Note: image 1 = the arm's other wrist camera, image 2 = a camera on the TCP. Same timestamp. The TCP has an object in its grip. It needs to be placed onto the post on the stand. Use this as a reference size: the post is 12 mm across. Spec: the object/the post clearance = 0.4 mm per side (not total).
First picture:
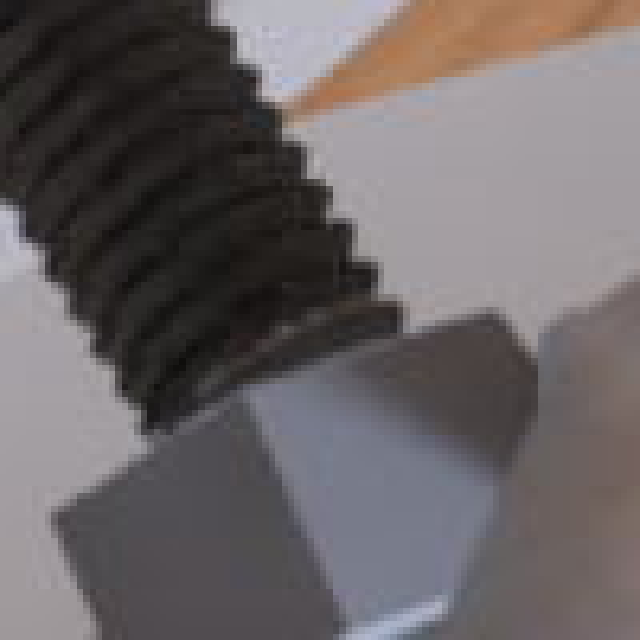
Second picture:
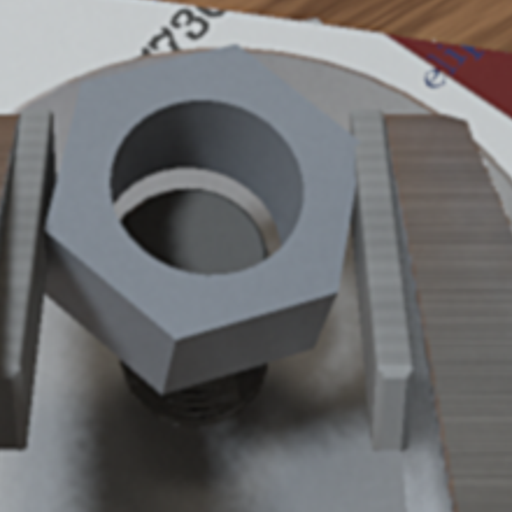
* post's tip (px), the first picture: (286, 393)
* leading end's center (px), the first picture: (296, 428)
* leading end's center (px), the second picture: (191, 250)
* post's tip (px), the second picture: (186, 258)
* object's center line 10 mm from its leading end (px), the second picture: (206, 187)
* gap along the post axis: 1.4 mm
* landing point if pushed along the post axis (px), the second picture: (192, 258)
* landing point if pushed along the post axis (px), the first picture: (278, 399)
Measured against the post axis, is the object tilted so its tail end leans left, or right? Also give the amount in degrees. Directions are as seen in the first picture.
left, 7.2 deg
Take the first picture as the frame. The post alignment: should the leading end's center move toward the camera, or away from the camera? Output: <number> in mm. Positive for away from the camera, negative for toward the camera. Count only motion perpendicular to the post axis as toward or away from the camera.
-0.1
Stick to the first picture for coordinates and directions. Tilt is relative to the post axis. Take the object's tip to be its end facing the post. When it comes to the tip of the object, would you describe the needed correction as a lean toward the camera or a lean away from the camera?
Away
